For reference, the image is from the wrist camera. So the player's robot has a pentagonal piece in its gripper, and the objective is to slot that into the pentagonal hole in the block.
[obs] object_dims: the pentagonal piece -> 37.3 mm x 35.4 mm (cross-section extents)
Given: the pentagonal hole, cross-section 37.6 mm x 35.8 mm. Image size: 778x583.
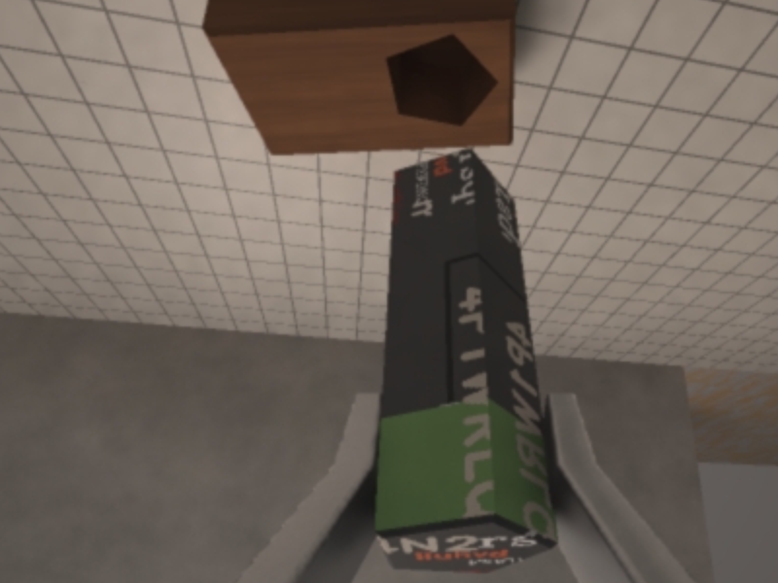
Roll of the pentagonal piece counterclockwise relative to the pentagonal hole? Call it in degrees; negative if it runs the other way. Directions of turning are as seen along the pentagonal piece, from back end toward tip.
-4
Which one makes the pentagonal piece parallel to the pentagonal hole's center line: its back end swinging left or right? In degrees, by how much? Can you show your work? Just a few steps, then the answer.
Tip at [450, 199]
50 mm back along its center line: [454, 328]
If it were straight, that would be at [448, 350]
The difference has a component of 4.9 px right
At about 3.77 px/mm, that's 4.9 / 3.77 = 1.3 mm
Its back end leans asin(1.3 / 50) = 1° that way, so its tip points left
=> Left, 1°
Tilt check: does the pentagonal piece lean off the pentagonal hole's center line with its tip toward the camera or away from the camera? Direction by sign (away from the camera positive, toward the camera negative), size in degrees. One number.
13
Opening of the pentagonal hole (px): [439, 85]
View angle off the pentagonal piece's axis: 39°
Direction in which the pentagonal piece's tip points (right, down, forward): [-0.04, -0.83, 0.56]
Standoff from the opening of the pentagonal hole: 46.0 mm
